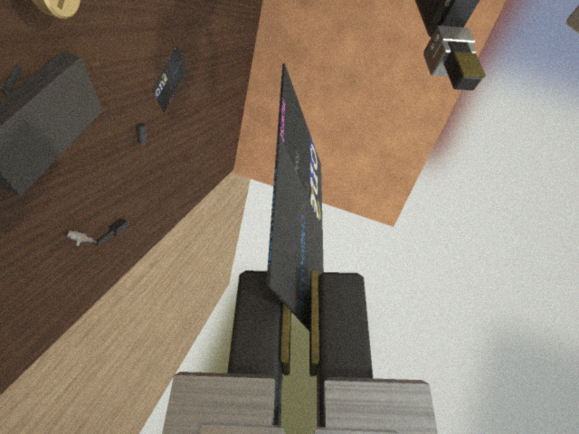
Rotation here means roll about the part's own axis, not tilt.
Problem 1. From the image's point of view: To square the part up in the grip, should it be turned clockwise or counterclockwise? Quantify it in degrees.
clockwise, 17.0 degrees
